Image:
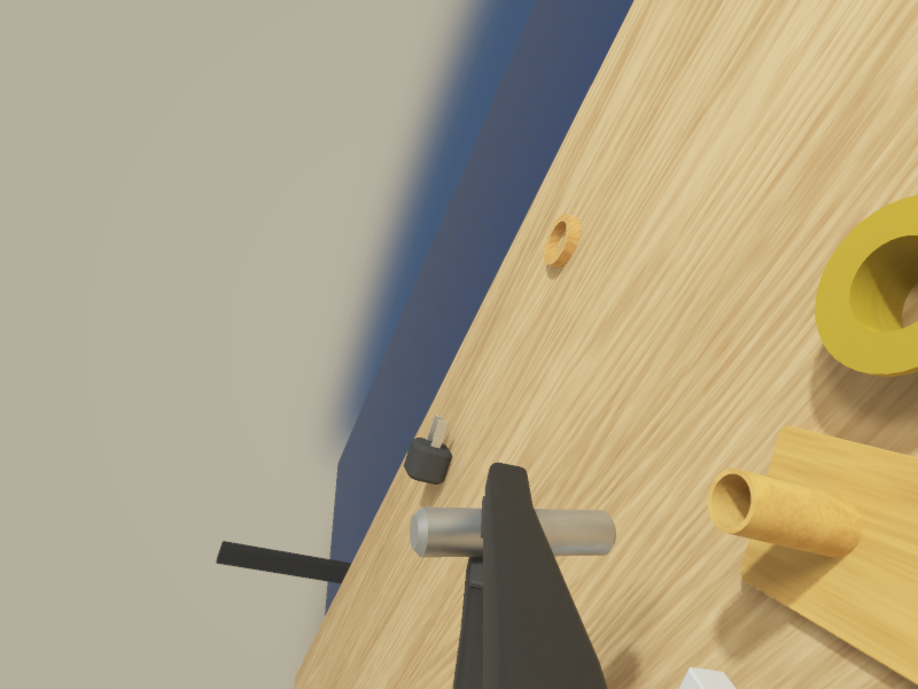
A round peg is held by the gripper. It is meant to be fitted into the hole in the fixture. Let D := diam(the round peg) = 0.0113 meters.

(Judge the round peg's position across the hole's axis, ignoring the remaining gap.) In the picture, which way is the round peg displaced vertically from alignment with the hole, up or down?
Down

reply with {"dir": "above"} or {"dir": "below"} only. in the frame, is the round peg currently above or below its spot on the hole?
{"dir": "below"}

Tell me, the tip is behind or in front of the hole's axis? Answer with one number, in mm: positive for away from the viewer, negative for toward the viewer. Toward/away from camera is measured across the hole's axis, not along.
33.1

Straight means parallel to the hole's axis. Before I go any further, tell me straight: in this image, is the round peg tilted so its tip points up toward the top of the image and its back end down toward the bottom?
Yes

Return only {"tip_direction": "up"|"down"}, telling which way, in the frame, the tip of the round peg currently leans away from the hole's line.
{"tip_direction": "up"}
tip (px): (608, 532)
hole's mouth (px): (730, 500)
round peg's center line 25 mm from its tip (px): (519, 532)
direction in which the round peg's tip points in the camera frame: [0.95, 0.09, 0.31]
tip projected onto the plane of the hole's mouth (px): (631, 537)
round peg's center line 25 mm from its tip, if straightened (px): (522, 514)
